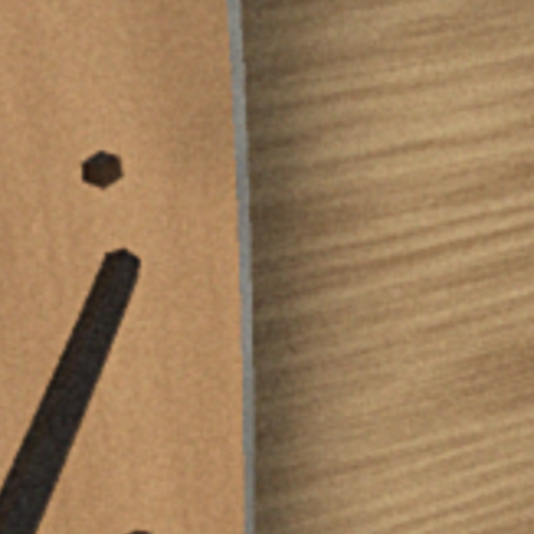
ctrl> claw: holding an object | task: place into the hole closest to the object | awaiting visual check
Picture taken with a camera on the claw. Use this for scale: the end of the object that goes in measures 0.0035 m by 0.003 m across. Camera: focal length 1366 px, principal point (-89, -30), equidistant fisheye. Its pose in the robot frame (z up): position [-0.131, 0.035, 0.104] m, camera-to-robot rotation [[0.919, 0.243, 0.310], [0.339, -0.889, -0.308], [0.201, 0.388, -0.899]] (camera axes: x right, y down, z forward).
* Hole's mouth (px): (102, 169)
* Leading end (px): (122, 263)
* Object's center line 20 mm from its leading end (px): (61, 410)
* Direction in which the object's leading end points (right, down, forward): [0.34, -0.34, 0.87]
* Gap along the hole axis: 10.6 mm
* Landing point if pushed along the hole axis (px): (107, 191)

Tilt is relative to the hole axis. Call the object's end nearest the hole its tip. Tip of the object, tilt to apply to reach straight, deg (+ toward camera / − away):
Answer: 9°

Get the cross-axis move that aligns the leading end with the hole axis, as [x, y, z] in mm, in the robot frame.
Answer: [-1.4, 1.9, -0.1]

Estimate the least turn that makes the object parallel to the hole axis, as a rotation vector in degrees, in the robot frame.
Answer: [-4, 20, 1]

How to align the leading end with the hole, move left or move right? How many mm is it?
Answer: 0.0 mm

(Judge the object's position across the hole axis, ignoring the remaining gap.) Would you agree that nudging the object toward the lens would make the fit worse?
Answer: No

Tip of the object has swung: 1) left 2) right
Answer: 2

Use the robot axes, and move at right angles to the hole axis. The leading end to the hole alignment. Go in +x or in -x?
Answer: -x

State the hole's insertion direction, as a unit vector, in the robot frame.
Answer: [0.18, 0.10, -0.98]
